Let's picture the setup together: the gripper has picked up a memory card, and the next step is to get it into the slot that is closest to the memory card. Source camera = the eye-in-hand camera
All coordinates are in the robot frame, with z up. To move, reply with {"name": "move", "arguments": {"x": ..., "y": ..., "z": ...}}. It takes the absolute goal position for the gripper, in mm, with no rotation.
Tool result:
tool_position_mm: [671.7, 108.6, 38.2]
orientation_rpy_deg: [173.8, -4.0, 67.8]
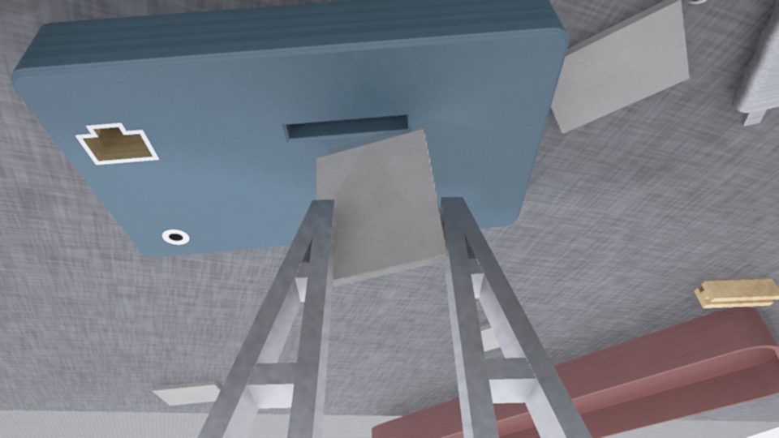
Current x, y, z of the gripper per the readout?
[671.7, 108.6, 38.2]

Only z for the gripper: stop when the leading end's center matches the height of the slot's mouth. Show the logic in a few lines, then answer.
Now at [671.7, 108.6, 38.2]
Move by [0.0, 0.0, -3.1]
x: 671.7 + 0.0 = 671.7
y: 108.6 + 0.0 = 108.6
z: 38.2 - 3.1 = 35.1
So: {"name": "move", "arguments": {"x": 671.7, "y": 108.6, "z": 35.1}}
